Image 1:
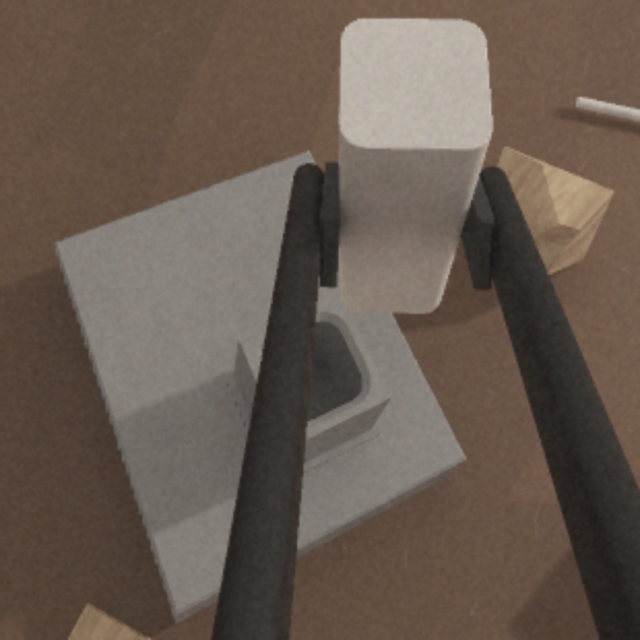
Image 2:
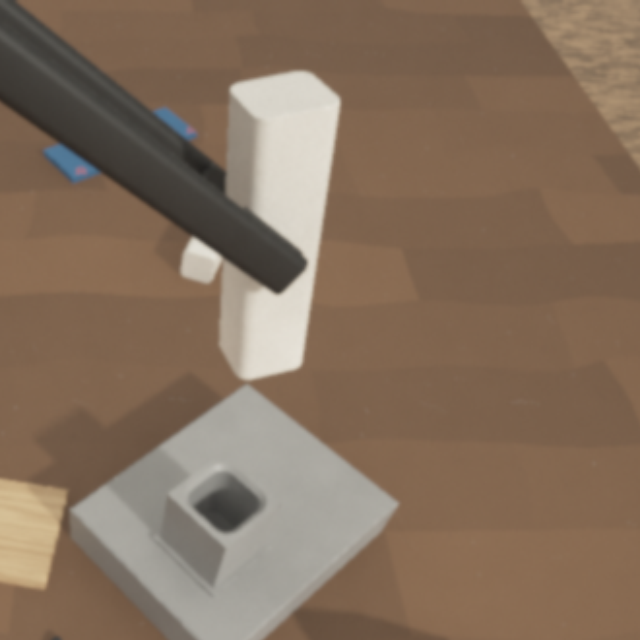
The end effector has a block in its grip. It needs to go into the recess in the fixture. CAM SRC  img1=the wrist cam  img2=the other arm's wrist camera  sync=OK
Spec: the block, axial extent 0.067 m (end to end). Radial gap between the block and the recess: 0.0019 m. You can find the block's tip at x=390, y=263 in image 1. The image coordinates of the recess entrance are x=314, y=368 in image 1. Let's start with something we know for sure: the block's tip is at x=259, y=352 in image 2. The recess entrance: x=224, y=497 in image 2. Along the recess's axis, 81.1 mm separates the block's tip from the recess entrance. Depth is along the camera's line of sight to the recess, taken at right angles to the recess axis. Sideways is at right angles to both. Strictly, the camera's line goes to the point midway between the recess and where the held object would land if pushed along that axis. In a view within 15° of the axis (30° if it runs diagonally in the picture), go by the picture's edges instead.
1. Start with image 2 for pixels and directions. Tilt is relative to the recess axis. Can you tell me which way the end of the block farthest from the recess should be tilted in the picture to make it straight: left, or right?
Right
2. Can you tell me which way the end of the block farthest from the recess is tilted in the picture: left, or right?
Left
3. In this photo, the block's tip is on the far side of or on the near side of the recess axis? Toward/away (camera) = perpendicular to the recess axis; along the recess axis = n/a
near side
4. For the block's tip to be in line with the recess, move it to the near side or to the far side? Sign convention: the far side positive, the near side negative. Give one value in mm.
7.2
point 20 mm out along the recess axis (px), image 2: x=234, y=465
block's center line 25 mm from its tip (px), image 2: x=267, y=272
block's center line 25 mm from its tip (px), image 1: x=397, y=211
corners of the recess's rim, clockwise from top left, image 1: x=258, y=346, x=333, y=312, x=370, y=390, x=292, y=427
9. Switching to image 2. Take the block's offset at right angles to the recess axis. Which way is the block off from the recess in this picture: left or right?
left
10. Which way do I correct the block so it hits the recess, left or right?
right
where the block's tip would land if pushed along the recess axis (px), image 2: x=215, y=512
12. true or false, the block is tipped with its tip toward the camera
true
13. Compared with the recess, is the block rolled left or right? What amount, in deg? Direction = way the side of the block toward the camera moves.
27 degrees left
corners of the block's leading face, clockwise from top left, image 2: x=216, y=340, x=278, y=325, x=305, y=366, x=239, y=381
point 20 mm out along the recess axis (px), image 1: x=323, y=342
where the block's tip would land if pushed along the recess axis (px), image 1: x=333, y=391
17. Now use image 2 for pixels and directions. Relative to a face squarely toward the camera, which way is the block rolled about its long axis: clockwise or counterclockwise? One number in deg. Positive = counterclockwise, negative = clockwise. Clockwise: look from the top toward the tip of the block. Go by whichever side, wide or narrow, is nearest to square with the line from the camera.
25
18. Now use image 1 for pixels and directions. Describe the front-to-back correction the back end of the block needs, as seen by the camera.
Leaning away from the camera
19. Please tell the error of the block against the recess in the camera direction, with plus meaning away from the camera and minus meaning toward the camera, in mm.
-3.3 mm
